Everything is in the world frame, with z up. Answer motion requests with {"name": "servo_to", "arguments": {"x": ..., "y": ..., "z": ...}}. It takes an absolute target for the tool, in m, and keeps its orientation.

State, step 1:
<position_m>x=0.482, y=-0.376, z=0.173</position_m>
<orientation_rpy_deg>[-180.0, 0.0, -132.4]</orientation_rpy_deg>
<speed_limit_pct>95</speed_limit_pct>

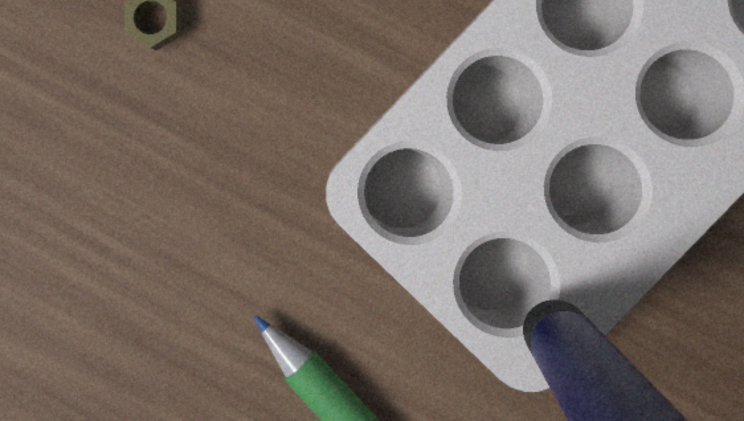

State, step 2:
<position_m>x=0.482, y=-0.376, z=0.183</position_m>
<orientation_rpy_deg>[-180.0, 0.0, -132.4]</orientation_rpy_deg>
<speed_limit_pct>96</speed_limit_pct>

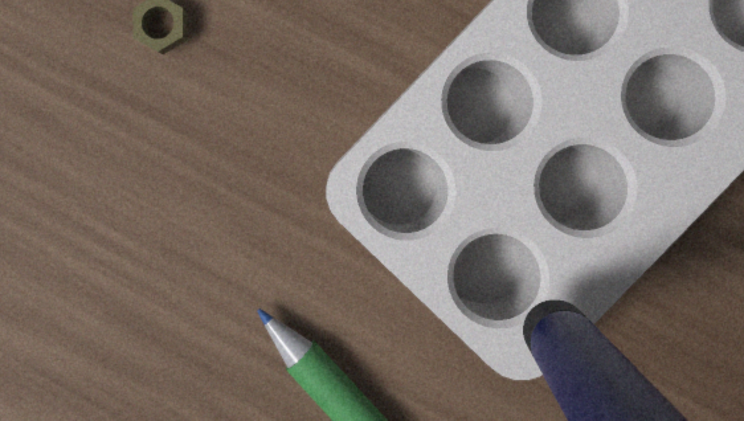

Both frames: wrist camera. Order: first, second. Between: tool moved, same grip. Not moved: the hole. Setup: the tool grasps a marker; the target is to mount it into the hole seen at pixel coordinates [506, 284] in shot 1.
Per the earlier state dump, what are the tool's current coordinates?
x=0.482, y=-0.376, z=0.183
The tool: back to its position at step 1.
{"name": "servo_to", "arguments": {"x": 0.482, "y": -0.376, "z": 0.173}}
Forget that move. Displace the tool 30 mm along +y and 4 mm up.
{"name": "servo_to", "arguments": {"x": 0.482, "y": -0.346, "z": 0.187}}
